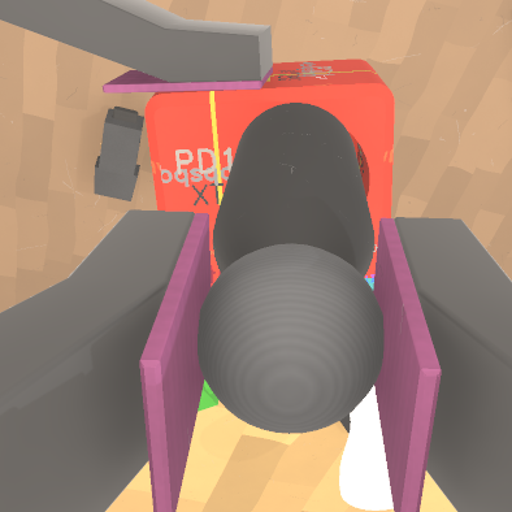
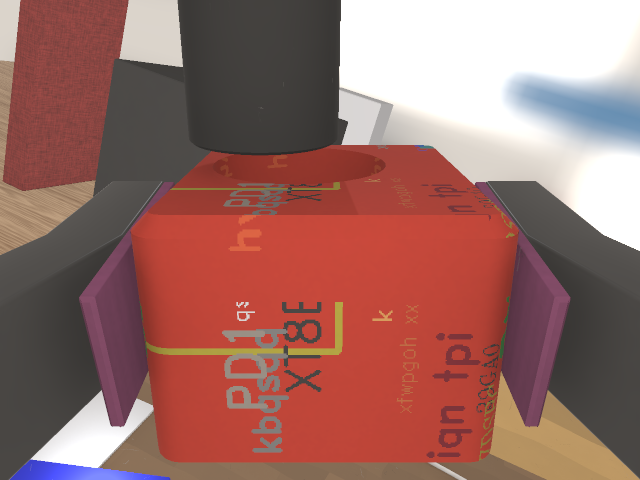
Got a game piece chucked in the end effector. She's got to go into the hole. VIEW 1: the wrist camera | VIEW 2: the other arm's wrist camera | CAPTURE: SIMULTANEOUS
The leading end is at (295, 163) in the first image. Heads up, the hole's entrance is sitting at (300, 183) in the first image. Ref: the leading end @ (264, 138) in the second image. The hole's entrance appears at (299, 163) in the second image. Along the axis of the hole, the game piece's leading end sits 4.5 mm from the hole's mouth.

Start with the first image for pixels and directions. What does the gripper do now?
Swing the game piece's tail end 2° to the right, pivoting on its leading end. Shift the game piece 6.0 mm away from the viewer. Then slide it straight in.
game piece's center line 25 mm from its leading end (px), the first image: (294, 205)
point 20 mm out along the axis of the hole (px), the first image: (304, 215)
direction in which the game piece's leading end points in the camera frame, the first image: [0.03, -0.48, 0.88]
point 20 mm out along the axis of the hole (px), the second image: (297, 42)
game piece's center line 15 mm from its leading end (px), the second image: (261, 46)
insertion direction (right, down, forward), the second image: [0.00, 0.94, 0.33]
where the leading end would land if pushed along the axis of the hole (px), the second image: (265, 164)
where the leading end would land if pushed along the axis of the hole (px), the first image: (295, 157)
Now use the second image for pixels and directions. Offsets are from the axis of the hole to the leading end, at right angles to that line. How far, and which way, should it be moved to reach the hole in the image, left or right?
6.0 mm right
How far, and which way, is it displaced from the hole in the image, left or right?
6.0 mm left
